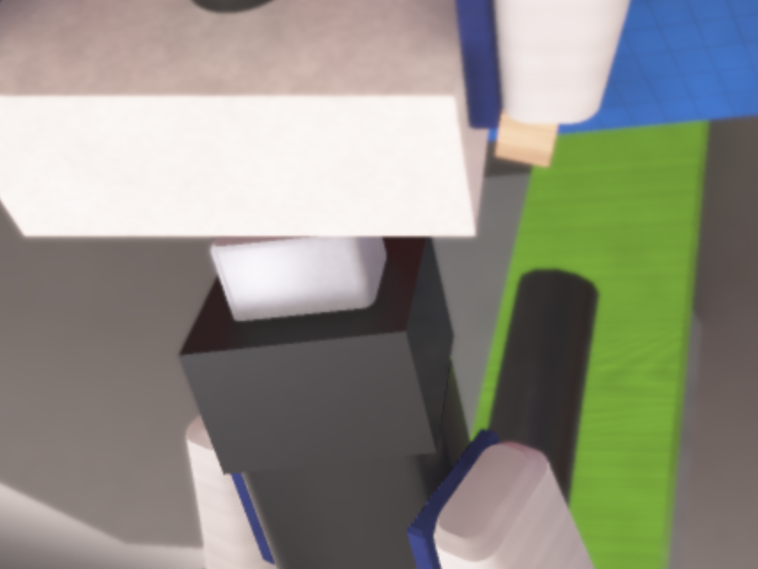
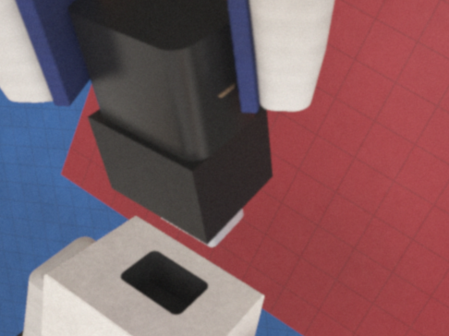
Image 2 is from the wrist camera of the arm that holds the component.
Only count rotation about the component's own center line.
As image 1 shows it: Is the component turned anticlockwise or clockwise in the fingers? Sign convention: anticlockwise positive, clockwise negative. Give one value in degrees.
+29
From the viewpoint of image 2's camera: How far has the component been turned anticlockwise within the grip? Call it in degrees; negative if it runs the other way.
-29
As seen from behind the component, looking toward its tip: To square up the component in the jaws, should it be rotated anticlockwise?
yes
